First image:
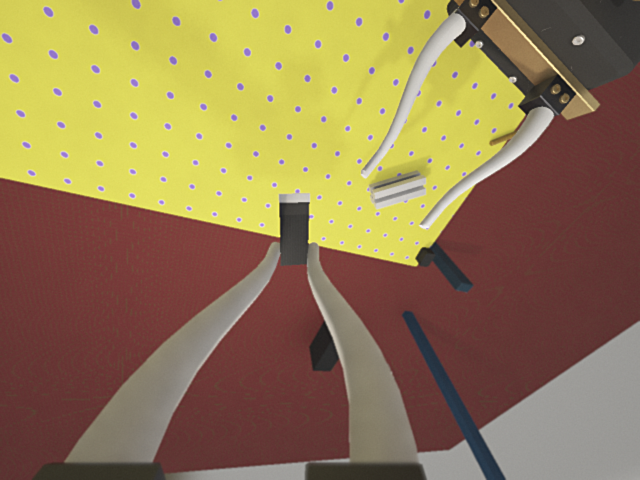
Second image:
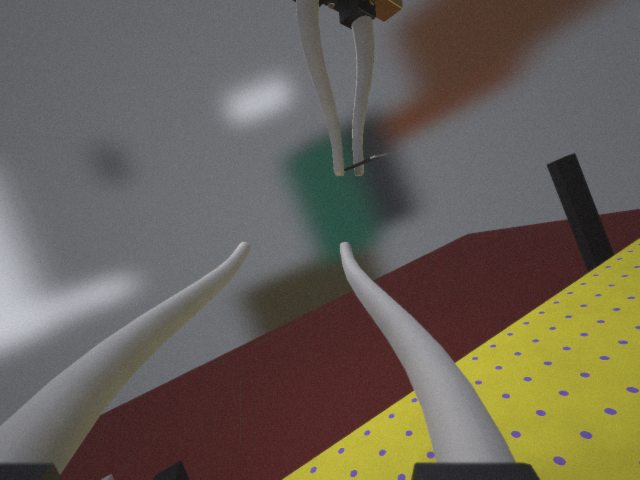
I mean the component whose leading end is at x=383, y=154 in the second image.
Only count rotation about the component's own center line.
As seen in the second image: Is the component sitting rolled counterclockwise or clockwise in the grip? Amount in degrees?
10 deg counterclockwise

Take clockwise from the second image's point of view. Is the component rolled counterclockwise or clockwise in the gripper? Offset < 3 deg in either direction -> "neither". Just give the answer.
Counterclockwise

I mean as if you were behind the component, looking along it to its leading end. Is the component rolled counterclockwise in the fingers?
No
